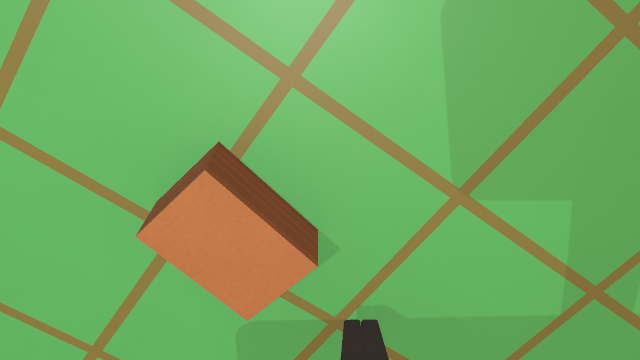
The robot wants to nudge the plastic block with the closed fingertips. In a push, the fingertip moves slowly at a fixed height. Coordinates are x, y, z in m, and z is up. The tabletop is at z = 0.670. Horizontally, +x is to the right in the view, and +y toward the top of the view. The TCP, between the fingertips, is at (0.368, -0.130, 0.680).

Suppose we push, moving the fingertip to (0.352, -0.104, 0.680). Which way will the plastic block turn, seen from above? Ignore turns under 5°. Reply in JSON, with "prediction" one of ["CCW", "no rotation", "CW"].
{"prediction": "CCW"}
